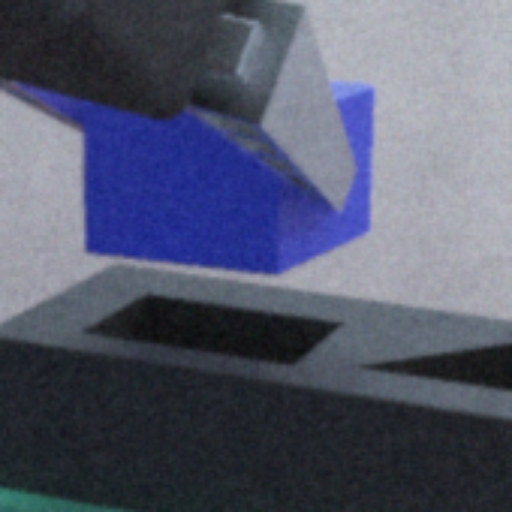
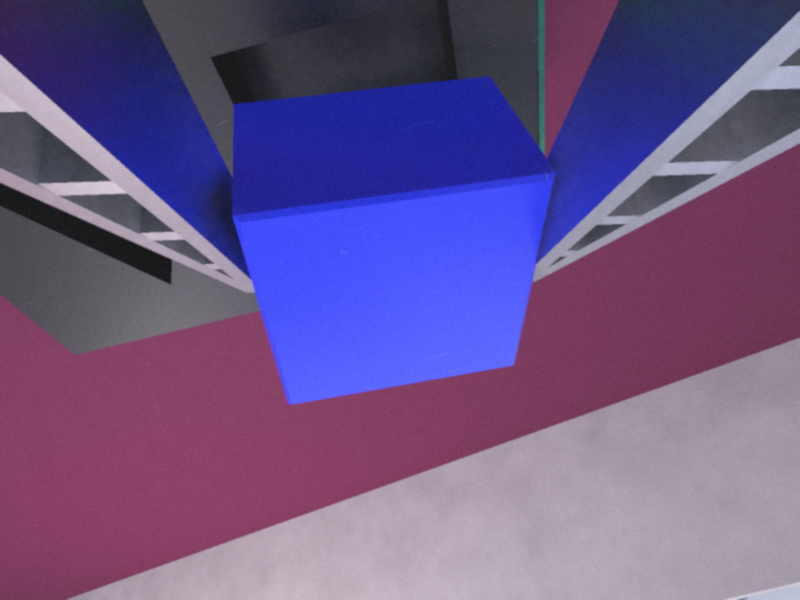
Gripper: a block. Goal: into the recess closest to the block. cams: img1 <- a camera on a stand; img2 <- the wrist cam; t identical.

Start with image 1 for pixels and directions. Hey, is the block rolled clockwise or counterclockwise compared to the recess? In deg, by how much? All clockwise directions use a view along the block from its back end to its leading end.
11 deg clockwise
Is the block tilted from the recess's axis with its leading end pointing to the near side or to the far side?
Far side
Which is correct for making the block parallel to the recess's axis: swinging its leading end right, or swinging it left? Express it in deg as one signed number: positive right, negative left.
-5
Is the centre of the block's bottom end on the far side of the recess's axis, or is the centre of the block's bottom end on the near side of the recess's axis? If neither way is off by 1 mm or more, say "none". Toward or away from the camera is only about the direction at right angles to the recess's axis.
Far side
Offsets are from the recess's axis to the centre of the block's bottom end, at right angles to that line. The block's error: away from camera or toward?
Away from the camera.
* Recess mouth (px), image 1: (215, 327)
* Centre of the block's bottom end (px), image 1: (228, 244)
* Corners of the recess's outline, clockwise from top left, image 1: (79, 332), (146, 293), (344, 323), (293, 366)
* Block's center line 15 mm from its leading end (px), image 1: (229, 188)
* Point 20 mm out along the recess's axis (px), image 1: (223, 253)
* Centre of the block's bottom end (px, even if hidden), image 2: (371, 194)
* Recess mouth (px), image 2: (358, 128)
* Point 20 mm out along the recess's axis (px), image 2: (365, 174)
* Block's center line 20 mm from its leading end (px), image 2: (385, 244)
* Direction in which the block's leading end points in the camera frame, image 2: [-0.20, -0.71, 0.68]
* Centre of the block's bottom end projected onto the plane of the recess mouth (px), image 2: (363, 144)
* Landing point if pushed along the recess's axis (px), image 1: (220, 323)
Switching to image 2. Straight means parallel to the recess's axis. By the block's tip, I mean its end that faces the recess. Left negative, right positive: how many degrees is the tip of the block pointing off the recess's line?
-4°
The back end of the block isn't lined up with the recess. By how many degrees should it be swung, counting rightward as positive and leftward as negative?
-4°
